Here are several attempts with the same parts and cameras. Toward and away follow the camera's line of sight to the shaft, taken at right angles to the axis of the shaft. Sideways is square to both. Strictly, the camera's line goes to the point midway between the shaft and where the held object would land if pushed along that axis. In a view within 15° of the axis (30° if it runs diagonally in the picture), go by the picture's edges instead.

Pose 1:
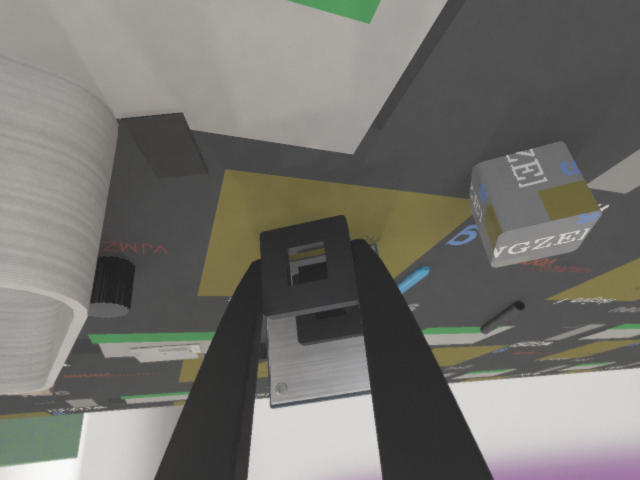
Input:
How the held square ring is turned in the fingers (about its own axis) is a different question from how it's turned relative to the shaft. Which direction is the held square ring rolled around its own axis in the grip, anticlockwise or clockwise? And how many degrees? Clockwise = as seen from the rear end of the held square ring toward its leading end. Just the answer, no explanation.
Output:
0°

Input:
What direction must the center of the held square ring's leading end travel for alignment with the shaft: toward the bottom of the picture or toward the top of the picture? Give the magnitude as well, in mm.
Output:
0 mm

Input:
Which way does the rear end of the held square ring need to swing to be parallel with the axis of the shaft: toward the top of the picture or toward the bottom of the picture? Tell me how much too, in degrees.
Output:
0°

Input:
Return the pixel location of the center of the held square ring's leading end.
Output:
(309, 269)

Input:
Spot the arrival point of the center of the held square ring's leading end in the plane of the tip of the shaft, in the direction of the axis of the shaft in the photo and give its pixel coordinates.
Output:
(315, 279)

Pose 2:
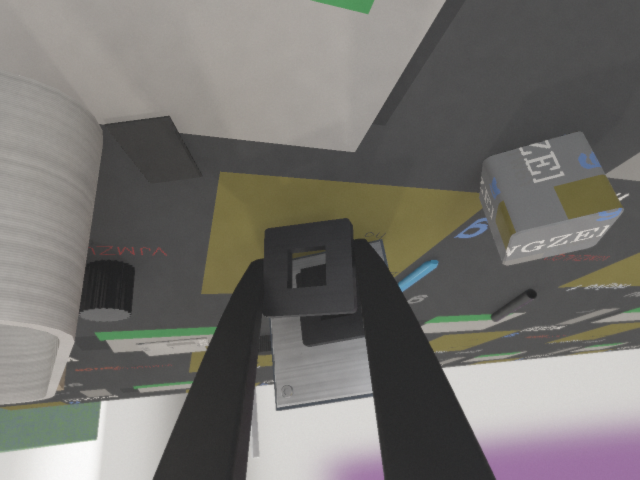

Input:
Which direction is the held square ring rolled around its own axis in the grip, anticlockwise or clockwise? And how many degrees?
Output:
Clockwise, 7°

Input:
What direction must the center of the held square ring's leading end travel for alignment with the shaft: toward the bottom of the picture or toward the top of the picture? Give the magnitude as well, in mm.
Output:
Down, 3 mm

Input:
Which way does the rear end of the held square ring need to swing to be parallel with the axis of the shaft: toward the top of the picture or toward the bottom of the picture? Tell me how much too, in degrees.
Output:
Up, 6°

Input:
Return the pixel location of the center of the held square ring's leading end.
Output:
(310, 270)

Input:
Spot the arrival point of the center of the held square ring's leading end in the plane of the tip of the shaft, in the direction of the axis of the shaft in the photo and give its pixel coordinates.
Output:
(314, 274)

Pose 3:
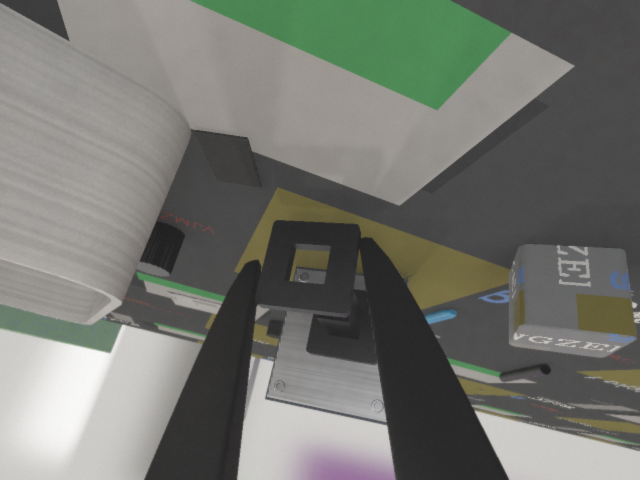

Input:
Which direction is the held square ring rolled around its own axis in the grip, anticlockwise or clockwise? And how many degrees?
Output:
Clockwise, 17°

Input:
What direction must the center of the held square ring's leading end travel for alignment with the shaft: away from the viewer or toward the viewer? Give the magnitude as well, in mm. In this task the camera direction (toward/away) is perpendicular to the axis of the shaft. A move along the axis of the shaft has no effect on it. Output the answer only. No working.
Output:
Toward, 8 mm

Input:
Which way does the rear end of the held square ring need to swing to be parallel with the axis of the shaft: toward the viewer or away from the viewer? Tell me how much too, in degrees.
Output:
0°

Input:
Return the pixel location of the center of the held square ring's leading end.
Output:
(311, 268)

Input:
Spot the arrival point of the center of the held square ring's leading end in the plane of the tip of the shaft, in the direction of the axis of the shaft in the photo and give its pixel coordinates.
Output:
(324, 289)

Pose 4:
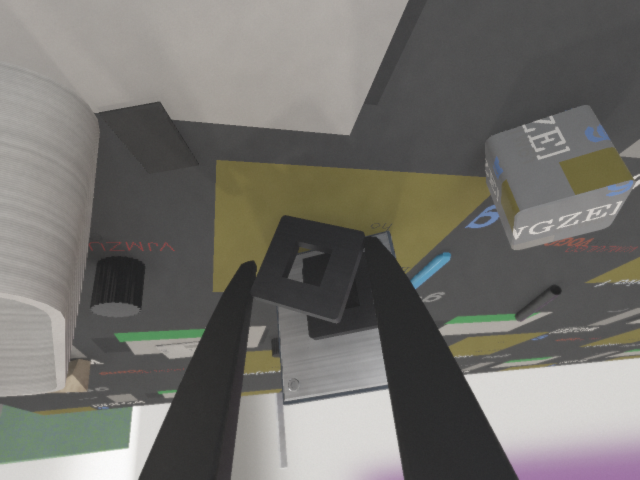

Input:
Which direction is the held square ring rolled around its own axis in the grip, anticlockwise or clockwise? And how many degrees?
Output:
Clockwise, 26°

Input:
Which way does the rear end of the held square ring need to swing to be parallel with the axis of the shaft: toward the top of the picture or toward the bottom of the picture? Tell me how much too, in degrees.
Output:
Down, 1°

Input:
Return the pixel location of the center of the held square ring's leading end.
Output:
(310, 268)

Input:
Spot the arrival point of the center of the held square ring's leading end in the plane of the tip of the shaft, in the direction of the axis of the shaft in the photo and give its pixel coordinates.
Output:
(313, 271)

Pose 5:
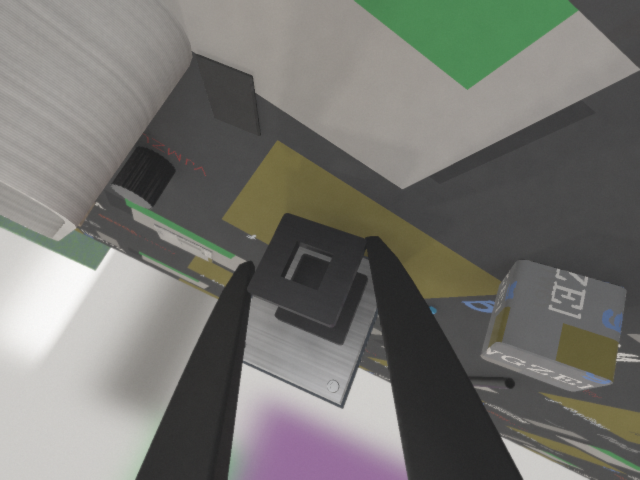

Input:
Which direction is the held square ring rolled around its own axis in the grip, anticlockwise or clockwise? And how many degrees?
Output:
Clockwise, 31°

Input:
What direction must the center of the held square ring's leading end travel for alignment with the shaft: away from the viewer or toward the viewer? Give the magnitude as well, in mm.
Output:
0 mm

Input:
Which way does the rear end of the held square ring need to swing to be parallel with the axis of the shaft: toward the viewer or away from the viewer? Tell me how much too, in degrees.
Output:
0°

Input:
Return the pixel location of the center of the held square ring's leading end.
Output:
(309, 269)

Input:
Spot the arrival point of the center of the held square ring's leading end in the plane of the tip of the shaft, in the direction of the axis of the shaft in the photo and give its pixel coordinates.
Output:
(312, 277)

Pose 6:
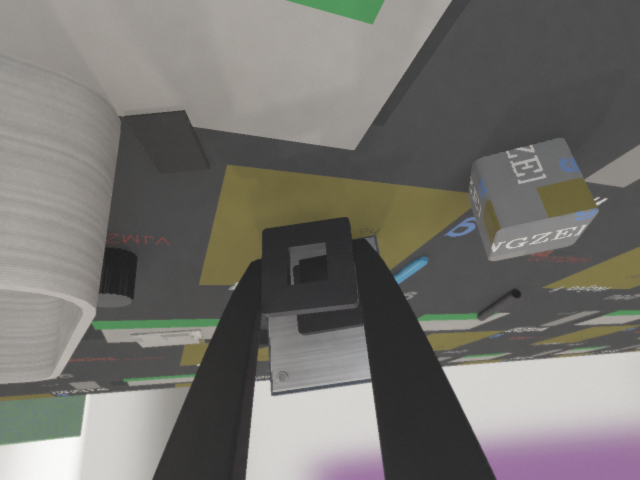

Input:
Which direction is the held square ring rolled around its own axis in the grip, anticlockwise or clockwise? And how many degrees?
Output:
Clockwise, 3°

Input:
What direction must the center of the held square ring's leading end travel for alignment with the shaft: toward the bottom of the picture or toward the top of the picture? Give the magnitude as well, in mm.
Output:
Up, 3 mm

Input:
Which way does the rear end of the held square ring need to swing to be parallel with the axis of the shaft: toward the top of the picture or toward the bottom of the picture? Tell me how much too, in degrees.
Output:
Down, 2°

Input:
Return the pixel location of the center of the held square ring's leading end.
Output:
(309, 268)

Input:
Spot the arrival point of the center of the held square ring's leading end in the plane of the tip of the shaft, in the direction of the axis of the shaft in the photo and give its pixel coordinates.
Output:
(316, 279)

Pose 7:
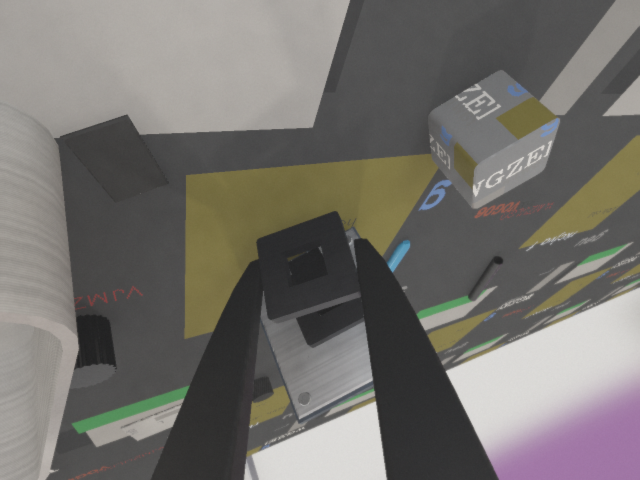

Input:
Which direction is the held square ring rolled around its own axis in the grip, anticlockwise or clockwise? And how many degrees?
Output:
Anticlockwise, 6°

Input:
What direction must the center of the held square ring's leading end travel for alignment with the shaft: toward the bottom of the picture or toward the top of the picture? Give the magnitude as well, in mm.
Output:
0 mm

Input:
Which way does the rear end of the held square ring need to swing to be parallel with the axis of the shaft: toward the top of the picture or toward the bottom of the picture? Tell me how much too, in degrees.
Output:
Down, 1°

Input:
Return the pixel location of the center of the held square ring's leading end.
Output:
(309, 268)

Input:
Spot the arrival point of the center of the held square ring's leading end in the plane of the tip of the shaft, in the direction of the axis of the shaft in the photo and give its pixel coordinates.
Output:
(309, 269)

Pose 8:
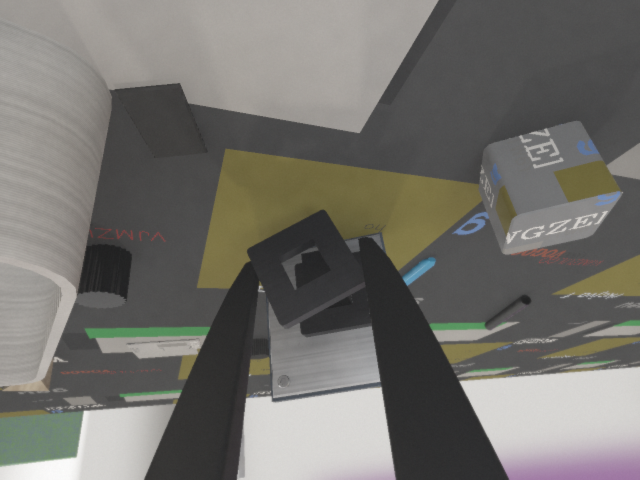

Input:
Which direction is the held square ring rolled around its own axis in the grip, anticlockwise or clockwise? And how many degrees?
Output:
Anticlockwise, 20°

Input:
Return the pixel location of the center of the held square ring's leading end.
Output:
(306, 269)

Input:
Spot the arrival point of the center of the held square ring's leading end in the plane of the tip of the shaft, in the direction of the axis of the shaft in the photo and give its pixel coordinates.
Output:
(308, 272)
